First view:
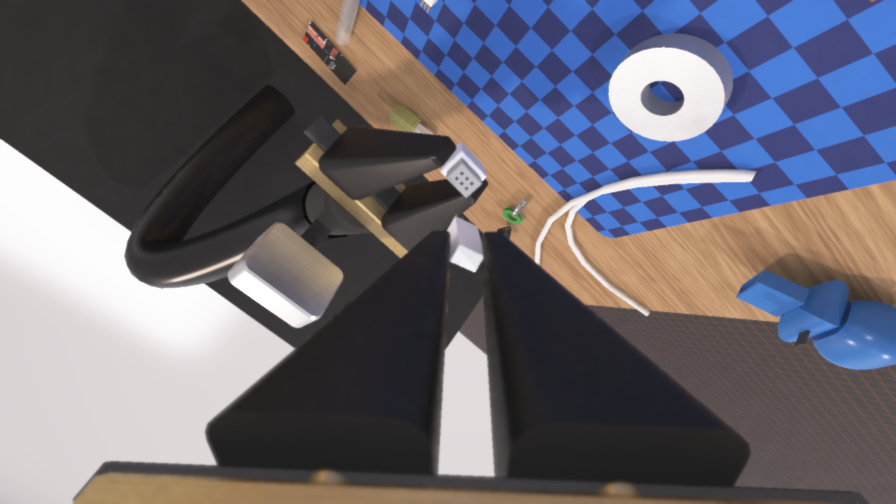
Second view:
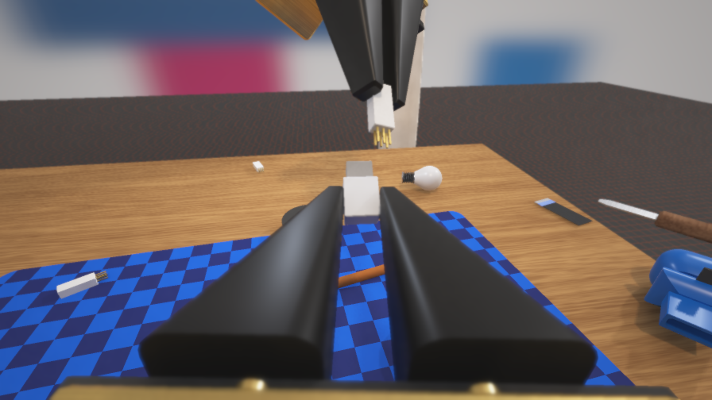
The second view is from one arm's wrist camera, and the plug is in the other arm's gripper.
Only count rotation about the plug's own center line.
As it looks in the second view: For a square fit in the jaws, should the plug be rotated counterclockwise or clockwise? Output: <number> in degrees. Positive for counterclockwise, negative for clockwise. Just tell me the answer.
-27

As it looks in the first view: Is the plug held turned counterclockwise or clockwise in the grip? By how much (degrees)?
Clockwise, 27°

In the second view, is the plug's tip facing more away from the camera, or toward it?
Toward
